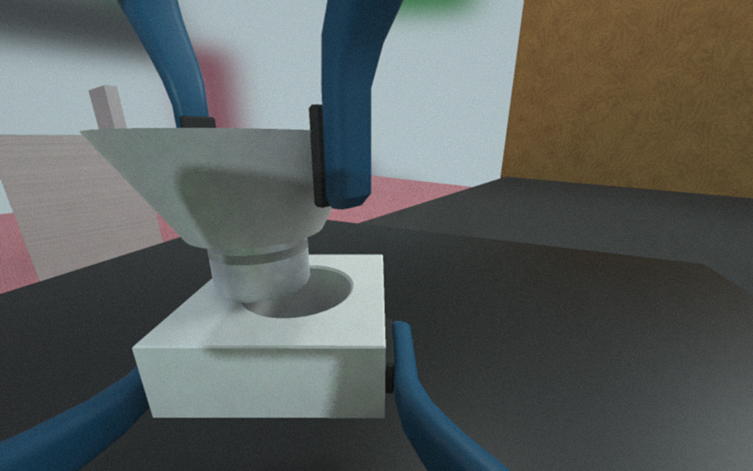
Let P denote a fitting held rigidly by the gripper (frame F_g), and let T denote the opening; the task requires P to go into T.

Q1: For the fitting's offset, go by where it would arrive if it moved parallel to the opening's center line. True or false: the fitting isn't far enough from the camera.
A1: False

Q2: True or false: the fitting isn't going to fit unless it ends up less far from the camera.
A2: True

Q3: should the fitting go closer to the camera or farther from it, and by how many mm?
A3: closer to the camera, 4.3 mm

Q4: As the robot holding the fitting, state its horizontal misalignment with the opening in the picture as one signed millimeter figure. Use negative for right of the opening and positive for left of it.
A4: +7.6 mm

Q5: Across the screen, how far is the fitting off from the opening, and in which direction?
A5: 7.6 mm to the left

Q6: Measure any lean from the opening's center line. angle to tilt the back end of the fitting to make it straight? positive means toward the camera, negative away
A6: +2°

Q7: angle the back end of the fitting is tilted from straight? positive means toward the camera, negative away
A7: -2°
